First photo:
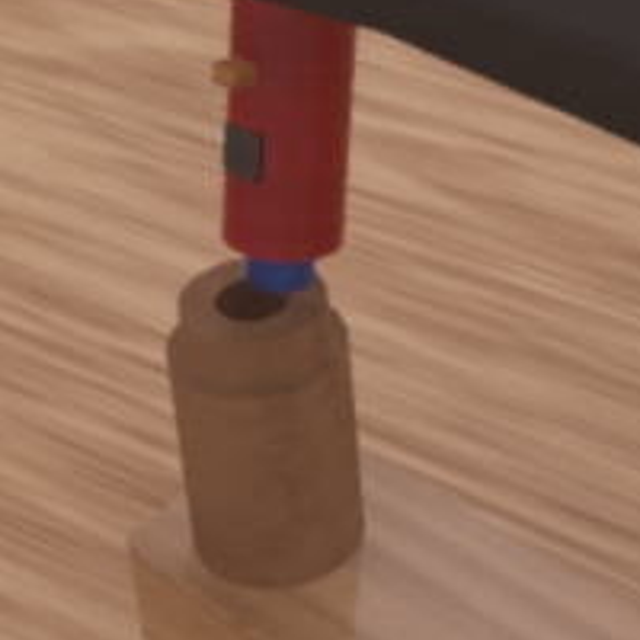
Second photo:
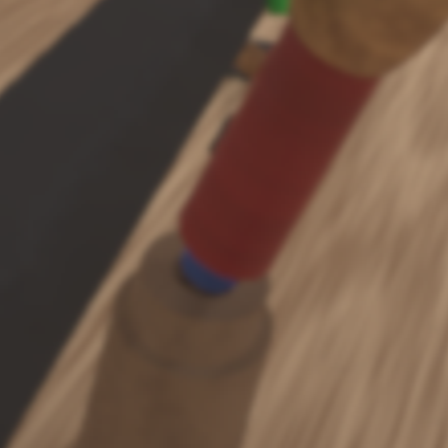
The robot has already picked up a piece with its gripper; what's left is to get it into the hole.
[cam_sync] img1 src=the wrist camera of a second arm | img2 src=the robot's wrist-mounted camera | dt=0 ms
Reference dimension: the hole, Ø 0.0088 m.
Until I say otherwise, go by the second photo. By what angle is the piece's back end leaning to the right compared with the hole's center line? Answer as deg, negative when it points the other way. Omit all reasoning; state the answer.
+13
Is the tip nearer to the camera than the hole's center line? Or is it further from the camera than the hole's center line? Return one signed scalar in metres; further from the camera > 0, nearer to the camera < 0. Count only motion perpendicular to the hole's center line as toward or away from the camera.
-0.0038
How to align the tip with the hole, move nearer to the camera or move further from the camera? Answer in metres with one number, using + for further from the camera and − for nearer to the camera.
+0.0038
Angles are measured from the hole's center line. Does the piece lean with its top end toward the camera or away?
toward
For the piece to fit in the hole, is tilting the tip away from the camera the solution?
No
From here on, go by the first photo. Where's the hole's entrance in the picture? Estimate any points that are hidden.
x=252, y=299
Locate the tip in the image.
x=280, y=279
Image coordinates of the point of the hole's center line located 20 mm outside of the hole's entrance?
x=235, y=151
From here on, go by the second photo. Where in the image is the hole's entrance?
x=206, y=272
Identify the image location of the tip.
x=208, y=268
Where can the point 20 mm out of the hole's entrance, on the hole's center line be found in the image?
x=243, y=133
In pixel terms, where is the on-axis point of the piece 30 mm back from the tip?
x=318, y=77
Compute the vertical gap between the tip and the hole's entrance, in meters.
0.0034 m
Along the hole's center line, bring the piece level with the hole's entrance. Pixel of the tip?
x=201, y=292
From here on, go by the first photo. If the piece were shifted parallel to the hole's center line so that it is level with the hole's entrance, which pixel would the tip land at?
x=283, y=304
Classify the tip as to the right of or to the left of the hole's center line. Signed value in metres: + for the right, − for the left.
+0.0034
